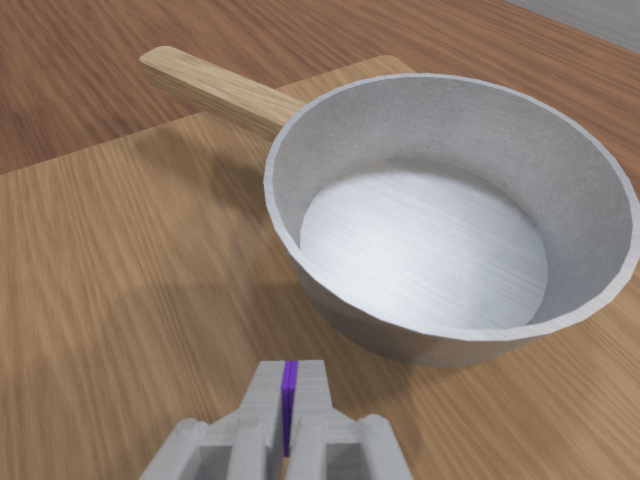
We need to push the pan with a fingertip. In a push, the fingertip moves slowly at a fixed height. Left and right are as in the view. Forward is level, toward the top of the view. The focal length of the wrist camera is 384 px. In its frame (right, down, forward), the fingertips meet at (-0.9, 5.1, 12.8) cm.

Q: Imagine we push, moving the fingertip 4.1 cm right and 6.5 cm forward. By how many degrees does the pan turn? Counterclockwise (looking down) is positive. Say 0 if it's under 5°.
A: 0

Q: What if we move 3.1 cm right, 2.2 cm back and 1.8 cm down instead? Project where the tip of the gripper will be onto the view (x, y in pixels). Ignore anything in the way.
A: (385, 476)

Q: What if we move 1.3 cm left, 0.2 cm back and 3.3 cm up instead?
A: (234, 364)
